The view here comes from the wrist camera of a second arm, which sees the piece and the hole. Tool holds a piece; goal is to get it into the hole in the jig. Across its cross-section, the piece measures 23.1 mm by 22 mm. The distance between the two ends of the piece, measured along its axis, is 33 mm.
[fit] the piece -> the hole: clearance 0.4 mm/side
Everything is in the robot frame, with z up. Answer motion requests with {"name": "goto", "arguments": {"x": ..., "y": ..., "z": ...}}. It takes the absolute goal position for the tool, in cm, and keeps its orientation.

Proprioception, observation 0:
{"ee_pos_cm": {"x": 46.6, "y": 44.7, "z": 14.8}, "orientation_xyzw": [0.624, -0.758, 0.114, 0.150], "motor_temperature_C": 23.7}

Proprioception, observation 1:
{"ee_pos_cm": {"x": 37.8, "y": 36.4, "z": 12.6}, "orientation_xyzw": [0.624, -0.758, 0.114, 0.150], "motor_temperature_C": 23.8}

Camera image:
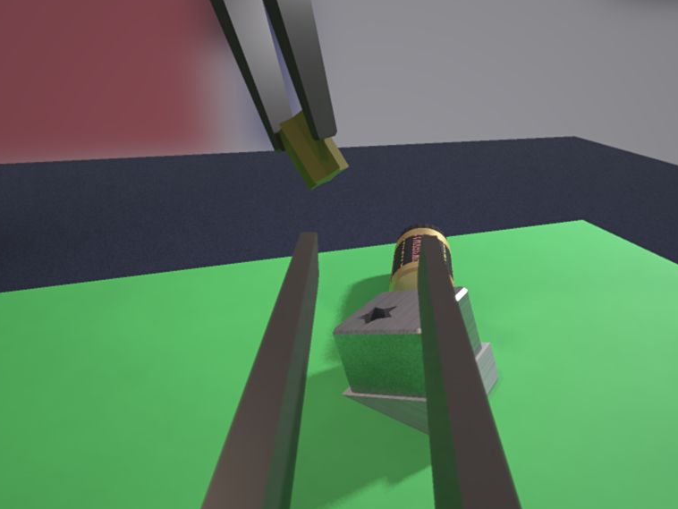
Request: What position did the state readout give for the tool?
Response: {"x": 37.8, "y": 36.4, "z": 12.6}
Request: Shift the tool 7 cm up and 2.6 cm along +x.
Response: {"name": "goto", "arguments": {"x": 40.4, "y": 36.4, "z": 19.6}}
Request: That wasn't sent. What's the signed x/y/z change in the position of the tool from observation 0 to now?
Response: {"x": -8.8, "y": -8.3, "z": -2.2}
